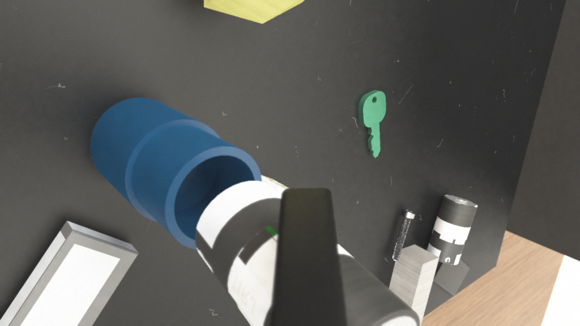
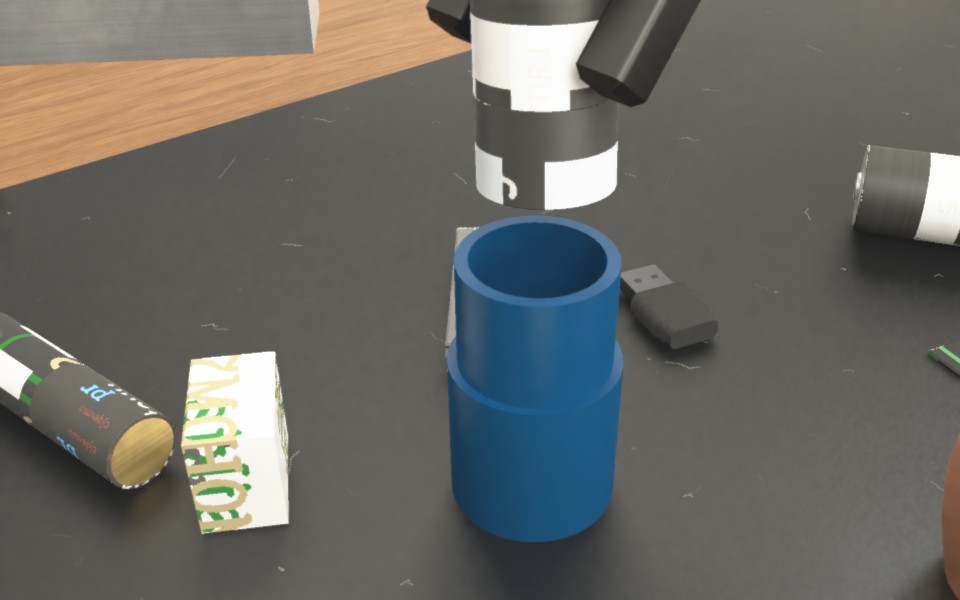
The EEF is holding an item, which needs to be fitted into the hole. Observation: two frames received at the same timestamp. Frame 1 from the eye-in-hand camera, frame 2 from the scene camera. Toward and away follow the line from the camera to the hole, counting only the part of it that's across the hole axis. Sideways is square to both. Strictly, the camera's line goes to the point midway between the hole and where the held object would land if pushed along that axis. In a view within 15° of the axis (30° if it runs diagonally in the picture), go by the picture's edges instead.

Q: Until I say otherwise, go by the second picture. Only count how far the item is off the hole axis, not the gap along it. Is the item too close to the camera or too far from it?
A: Too far

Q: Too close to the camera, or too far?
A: Too far.

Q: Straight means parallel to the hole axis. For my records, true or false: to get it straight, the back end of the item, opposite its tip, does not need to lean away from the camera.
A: True

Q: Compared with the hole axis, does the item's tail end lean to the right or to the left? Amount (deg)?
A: Left, 2°

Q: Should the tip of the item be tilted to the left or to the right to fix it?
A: The tip should be tilted to the left.
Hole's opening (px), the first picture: [217, 199]
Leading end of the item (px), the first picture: [240, 223]
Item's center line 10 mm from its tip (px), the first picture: [259, 244]
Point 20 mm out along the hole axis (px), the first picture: [256, 227]
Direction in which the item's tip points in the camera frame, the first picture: [-0.57, -0.43, 0.70]
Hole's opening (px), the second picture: [537, 258]
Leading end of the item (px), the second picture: [546, 185]
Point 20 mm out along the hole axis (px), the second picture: [539, 166]
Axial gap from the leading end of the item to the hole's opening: 15.3 mm
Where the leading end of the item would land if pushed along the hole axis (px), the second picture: [544, 253]
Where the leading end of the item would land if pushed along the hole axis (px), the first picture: [211, 202]
